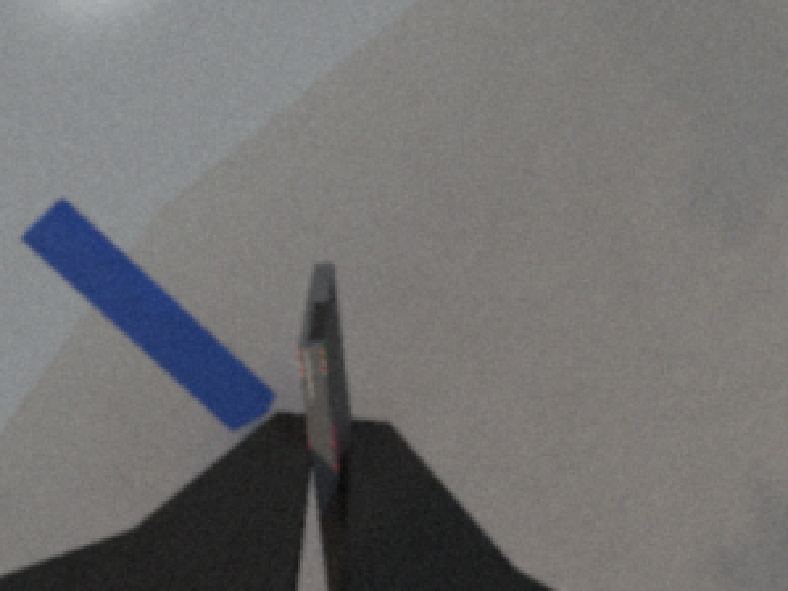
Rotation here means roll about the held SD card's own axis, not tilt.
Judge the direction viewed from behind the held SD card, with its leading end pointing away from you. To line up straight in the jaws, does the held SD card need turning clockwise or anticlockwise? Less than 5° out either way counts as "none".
Clockwise
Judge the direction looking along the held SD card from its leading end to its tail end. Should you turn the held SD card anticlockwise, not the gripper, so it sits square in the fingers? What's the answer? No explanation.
Yes
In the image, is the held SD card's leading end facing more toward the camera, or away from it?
Away
